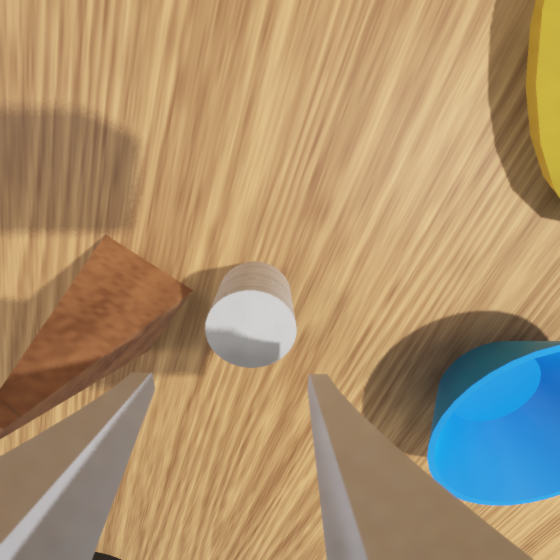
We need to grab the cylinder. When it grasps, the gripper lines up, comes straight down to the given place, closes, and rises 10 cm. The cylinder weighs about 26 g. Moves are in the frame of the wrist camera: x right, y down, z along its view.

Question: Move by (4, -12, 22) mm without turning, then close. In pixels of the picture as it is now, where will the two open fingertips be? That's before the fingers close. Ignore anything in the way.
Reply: (188, 329) and (311, 331)

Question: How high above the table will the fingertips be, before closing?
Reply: 27 mm

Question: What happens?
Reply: It's held firmly, and lifts cleanly.
